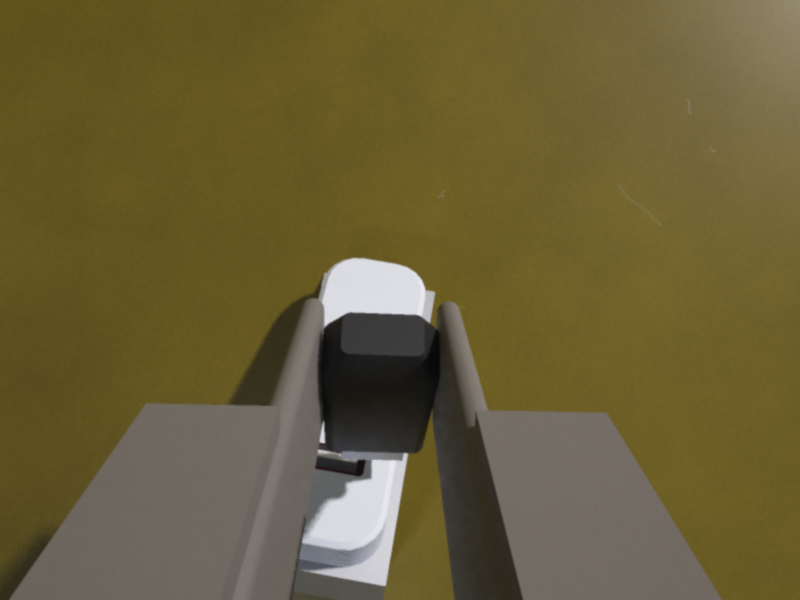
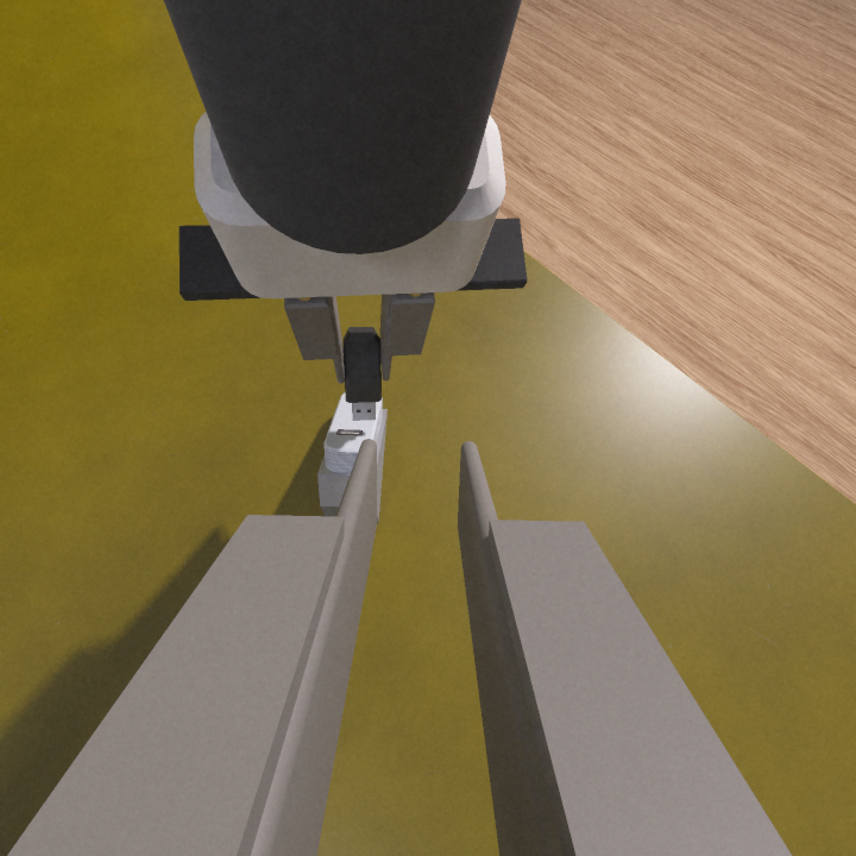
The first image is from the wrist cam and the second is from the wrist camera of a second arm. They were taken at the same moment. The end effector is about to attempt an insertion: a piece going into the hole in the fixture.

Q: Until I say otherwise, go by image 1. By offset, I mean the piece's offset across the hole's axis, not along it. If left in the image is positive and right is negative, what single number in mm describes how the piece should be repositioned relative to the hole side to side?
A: +7.8 mm
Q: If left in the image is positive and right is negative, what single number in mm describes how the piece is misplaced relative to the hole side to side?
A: -7.8 mm
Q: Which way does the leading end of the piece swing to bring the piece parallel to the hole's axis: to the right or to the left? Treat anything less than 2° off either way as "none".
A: none
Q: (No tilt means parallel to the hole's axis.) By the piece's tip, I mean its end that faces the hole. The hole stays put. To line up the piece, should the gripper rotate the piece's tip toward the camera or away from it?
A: Rotate the tip 3° toward the camera.
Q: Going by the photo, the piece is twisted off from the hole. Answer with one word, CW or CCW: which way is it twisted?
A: CCW
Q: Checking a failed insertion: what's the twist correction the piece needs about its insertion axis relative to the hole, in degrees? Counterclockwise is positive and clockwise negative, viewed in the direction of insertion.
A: -9°
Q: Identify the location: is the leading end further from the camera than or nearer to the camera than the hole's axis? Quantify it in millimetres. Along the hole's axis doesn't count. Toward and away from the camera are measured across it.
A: nearer, 1.4 mm
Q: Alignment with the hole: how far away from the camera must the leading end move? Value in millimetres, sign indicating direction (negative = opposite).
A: +1.4
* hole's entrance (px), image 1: (333, 458)
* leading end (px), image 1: (372, 449)
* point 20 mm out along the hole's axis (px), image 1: (332, 417)
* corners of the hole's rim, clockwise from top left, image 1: (307, 442), (364, 452), (360, 474), (301, 463)
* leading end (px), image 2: (364, 418)
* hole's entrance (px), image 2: (349, 432)
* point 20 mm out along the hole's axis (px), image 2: (348, 398)
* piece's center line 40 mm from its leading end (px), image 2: (361, 346)
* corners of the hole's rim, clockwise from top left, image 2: (338, 429), (361, 430), (360, 435), (337, 434)
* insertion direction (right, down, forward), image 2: [-0.03, 0.87, 0.50]
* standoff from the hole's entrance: 8.8 mm
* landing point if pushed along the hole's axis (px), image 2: (364, 433)
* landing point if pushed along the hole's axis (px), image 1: (370, 465)
